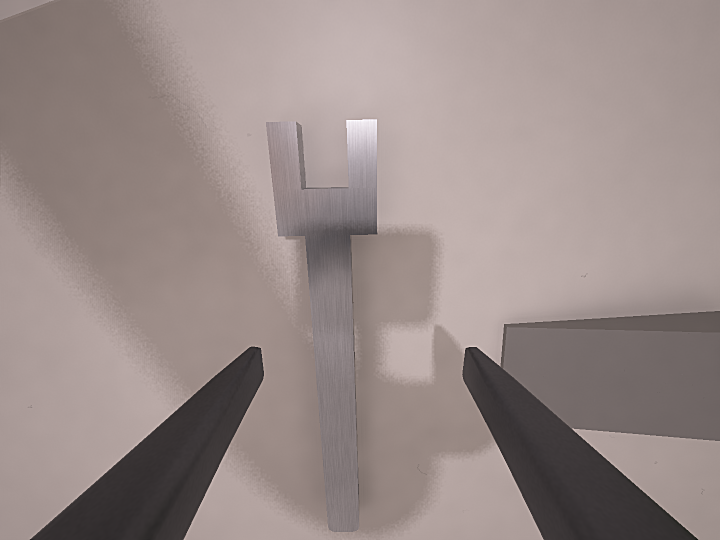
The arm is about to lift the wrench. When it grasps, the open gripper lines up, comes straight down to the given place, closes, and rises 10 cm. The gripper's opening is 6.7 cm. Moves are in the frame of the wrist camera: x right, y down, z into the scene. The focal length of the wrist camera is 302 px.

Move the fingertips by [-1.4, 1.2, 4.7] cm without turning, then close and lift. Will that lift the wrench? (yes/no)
yes

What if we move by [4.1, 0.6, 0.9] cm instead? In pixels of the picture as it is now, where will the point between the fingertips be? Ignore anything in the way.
[475, 372]

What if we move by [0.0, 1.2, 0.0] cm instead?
[362, 396]

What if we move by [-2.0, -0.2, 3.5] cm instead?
[316, 333]
